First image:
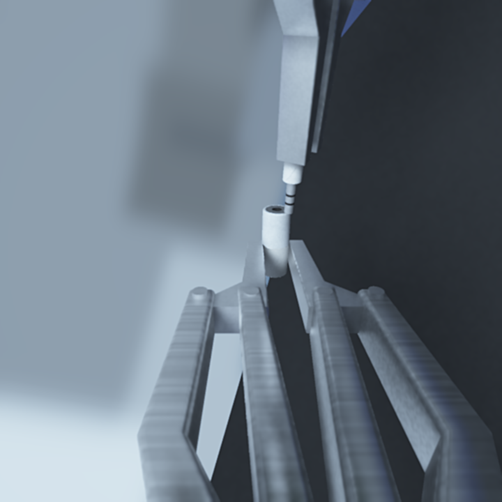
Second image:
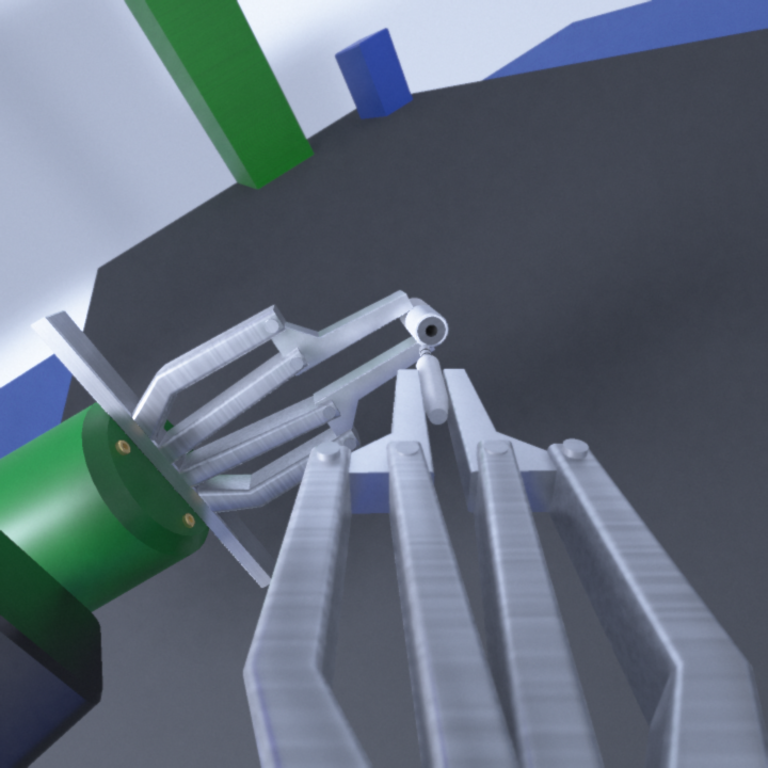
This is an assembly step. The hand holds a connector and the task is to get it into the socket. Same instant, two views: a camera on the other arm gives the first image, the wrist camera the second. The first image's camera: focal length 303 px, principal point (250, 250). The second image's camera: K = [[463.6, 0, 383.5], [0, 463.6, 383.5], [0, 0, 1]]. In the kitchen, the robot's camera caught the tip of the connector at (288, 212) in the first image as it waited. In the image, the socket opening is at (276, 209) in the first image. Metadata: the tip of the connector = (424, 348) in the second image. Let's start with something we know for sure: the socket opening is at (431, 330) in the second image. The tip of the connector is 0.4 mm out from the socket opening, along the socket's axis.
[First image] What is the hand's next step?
Tilt the connector's rear end 2 deg left and 10 deg away from the camera, pivoting on its tip. Shift the connector 5 mm left and 4 mm away from the camera. Then slide it straight in.
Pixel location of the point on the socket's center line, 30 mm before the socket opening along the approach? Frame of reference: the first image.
(280, 130)
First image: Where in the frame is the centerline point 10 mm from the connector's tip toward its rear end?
(291, 189)
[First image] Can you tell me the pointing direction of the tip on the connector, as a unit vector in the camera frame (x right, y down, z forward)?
[-0.02, 0.79, 0.62]
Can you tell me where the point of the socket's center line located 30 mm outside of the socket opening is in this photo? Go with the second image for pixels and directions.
(457, 357)
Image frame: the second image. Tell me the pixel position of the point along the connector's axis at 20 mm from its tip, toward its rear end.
(429, 373)
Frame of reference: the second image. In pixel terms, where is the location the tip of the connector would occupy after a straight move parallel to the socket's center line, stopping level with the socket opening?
(424, 348)
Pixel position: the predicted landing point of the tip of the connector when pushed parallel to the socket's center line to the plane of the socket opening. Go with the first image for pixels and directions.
(288, 213)
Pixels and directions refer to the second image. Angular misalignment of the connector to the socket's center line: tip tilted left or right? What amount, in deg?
8 deg right
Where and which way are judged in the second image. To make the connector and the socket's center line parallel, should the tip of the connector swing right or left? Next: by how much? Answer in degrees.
8 deg left
